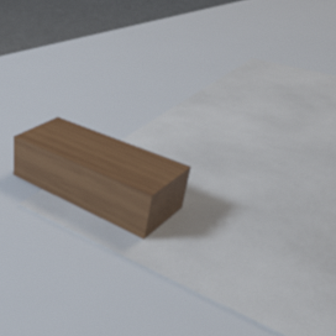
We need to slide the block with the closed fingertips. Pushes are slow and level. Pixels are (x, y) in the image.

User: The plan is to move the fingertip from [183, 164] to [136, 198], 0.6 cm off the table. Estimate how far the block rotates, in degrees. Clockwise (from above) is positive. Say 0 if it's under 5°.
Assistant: 43
